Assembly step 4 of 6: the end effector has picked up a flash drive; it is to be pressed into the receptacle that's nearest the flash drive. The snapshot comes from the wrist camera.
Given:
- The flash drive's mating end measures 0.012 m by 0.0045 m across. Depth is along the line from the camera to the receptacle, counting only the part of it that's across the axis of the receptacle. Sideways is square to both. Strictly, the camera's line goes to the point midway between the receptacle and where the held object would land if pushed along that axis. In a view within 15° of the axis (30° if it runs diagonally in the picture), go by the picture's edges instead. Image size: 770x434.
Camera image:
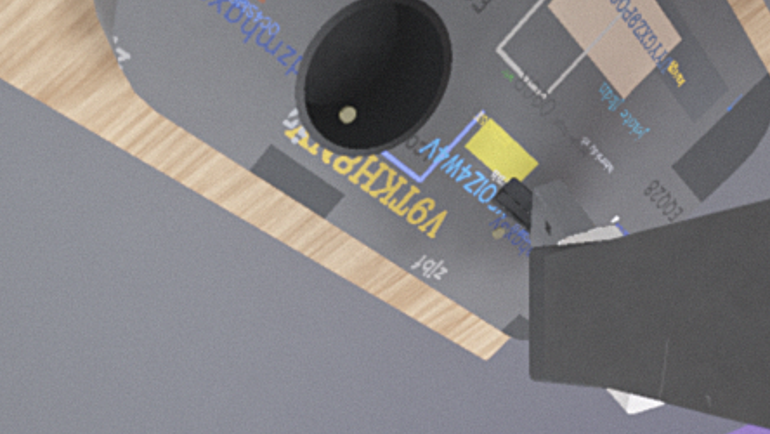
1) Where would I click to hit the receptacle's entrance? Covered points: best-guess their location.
x=522, y=206
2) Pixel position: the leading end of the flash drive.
x=544, y=212
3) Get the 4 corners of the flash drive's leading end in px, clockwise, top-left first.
x=532, y=186, x=561, y=177, x=556, y=235, x=529, y=243
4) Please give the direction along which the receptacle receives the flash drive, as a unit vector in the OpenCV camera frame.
[-0.34, -0.62, 0.71]
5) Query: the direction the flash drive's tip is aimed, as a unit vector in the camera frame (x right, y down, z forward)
[-0.23, -0.71, 0.66]
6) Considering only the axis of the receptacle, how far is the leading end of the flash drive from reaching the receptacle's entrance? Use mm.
3 mm
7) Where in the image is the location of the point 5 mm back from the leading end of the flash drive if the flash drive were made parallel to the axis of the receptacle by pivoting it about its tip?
x=563, y=229
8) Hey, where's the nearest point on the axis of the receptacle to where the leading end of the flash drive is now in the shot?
x=531, y=215
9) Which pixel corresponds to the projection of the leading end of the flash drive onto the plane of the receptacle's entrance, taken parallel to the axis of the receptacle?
x=535, y=203
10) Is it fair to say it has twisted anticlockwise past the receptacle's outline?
No
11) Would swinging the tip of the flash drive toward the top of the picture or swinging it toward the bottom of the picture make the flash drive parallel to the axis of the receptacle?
down
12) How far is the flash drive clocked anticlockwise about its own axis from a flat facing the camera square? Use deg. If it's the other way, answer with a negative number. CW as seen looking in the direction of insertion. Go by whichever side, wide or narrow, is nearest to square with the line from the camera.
-26
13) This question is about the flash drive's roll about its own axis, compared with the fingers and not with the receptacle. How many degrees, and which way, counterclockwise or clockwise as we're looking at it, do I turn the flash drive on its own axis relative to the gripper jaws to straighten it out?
31 degrees clockwise
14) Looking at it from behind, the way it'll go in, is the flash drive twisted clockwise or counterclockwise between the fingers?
counterclockwise
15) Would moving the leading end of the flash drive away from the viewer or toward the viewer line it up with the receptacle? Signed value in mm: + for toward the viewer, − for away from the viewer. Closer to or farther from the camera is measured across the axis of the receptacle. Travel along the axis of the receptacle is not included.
2
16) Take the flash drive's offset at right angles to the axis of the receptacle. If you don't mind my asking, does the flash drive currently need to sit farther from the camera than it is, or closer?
closer
